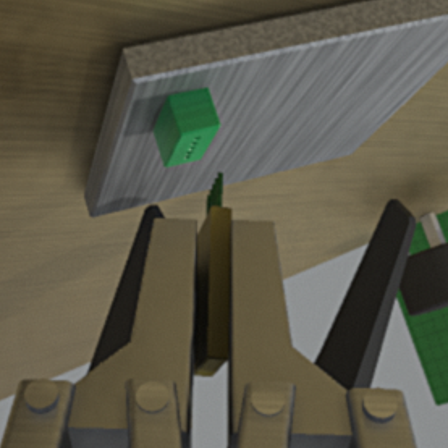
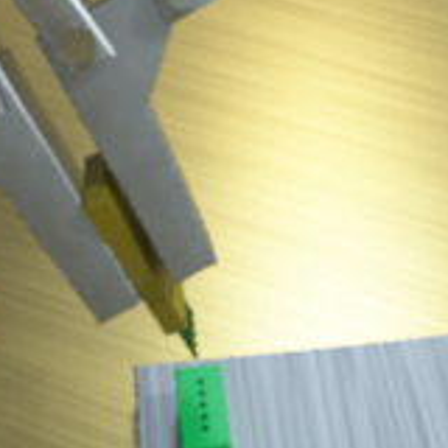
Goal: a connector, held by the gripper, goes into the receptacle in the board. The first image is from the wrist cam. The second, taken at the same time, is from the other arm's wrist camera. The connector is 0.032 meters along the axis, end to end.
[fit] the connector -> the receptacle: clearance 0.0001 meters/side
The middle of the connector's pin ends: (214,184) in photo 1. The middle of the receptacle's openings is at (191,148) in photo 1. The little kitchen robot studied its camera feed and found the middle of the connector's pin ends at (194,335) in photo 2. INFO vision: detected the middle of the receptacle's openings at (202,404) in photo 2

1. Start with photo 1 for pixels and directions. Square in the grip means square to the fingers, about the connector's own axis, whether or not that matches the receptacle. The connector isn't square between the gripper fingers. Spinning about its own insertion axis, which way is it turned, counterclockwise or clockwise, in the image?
clockwise
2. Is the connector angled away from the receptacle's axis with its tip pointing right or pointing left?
Right
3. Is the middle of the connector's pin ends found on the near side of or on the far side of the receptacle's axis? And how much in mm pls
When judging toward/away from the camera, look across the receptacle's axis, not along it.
6.2 mm to the near side
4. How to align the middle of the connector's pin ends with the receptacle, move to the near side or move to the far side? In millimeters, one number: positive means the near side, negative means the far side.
-6.2
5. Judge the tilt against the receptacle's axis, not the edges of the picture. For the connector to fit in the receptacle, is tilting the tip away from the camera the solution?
No
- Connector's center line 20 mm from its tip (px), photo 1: (212,294)
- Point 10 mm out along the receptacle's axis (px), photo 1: (207,198)
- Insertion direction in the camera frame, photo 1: [-0.29, -0.92, 0.25]
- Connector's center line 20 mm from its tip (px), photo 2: (135,243)
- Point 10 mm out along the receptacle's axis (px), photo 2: (196,362)
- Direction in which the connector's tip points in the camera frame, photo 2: [0.33, 0.62, 0.71]
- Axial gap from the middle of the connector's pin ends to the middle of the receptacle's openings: 9.5 mm
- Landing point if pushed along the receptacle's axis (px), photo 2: (199,375)
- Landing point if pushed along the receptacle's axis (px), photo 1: (198,135)
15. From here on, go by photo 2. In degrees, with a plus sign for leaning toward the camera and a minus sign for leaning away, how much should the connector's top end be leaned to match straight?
+6°
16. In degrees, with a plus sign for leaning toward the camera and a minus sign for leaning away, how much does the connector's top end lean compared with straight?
-6°
